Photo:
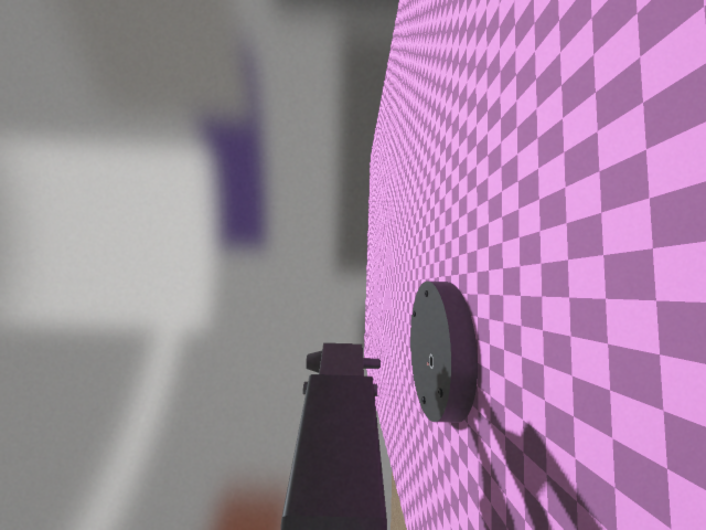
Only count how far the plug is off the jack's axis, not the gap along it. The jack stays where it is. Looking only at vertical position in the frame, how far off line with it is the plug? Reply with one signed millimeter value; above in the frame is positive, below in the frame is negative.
-2.0 mm
